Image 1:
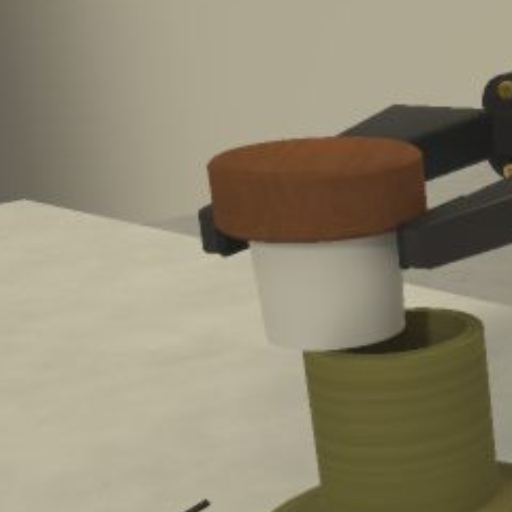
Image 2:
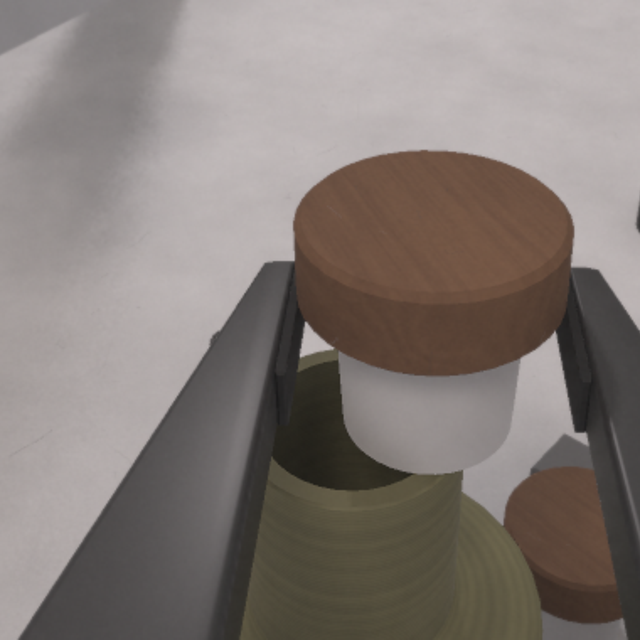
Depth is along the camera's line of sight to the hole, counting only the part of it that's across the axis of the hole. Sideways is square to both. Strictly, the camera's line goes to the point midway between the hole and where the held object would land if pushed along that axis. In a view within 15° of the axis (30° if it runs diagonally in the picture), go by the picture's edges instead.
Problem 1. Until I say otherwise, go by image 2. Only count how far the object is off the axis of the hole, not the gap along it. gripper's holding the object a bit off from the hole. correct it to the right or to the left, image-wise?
to the left
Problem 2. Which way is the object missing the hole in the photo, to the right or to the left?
It's missing it to the right.
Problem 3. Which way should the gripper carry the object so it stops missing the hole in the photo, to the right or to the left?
It should carry it to the left.
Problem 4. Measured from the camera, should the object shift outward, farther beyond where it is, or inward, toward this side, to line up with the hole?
Inward
